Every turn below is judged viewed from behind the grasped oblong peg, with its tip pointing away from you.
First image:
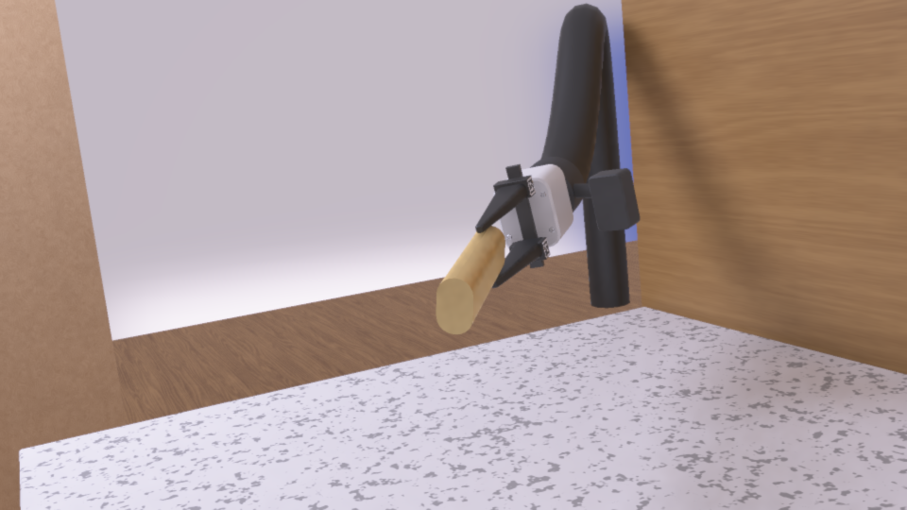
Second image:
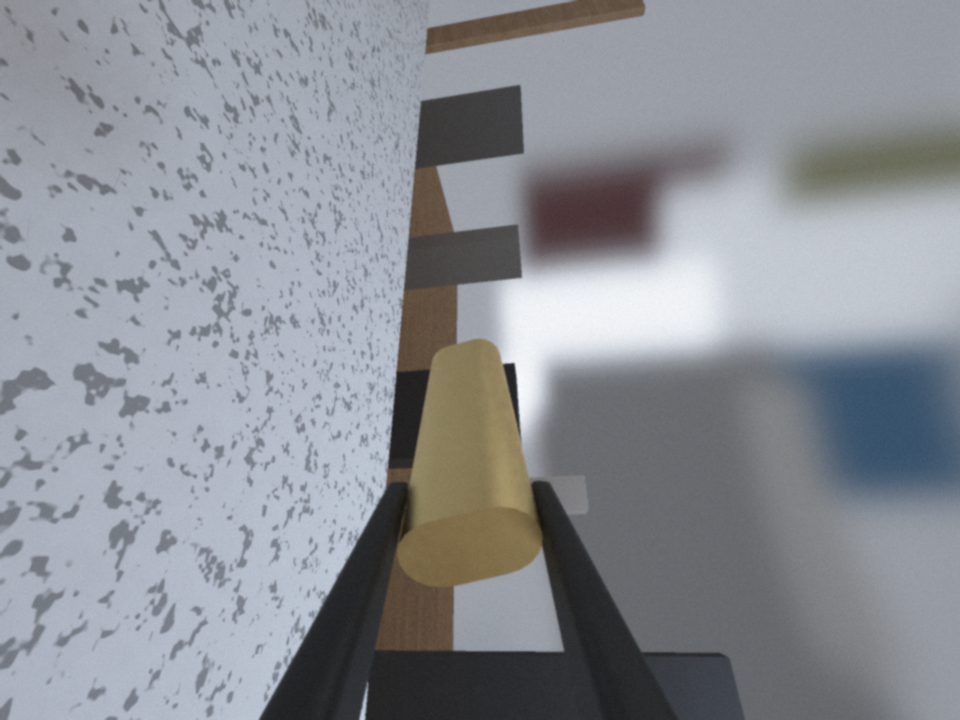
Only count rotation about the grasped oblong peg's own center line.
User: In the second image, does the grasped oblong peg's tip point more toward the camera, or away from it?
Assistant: away
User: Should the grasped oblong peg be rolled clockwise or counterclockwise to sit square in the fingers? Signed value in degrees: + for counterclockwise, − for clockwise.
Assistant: -16
